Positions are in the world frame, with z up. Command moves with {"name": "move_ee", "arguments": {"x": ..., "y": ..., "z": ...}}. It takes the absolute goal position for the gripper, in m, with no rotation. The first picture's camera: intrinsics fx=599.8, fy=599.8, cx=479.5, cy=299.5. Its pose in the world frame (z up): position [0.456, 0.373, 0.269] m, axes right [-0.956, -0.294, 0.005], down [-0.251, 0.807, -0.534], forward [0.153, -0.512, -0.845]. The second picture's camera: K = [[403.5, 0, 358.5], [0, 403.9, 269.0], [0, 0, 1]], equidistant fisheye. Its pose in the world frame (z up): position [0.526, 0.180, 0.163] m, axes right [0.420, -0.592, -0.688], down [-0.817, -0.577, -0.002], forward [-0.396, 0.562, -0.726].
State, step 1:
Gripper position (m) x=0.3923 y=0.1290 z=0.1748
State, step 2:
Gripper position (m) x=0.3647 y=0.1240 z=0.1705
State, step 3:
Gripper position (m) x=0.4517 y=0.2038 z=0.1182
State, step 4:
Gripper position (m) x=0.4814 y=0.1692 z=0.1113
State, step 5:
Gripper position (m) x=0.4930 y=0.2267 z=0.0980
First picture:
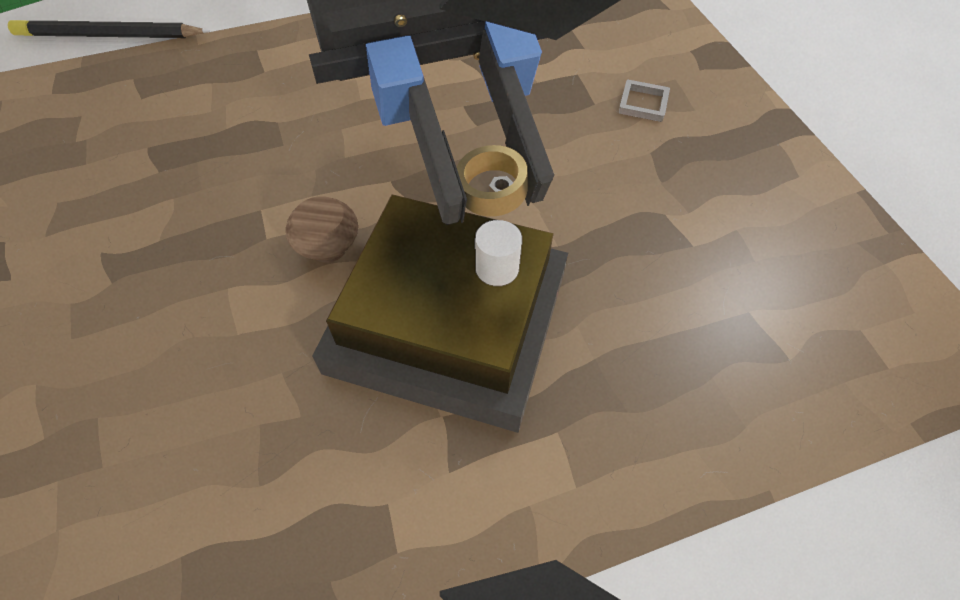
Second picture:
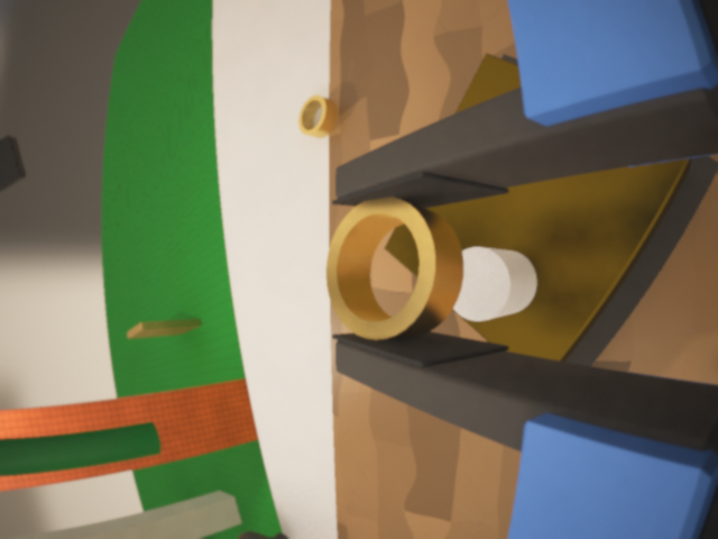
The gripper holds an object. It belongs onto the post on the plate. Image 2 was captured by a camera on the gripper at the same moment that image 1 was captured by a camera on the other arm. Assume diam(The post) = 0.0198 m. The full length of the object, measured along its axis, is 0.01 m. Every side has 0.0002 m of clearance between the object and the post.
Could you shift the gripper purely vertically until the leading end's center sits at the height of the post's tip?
{"name": "move_ee", "arguments": {"x": 0.4930, "y": 0.2267, "z": 0.0669}}

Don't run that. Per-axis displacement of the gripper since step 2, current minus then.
x=0.1283 y=0.1027 z=-0.0725
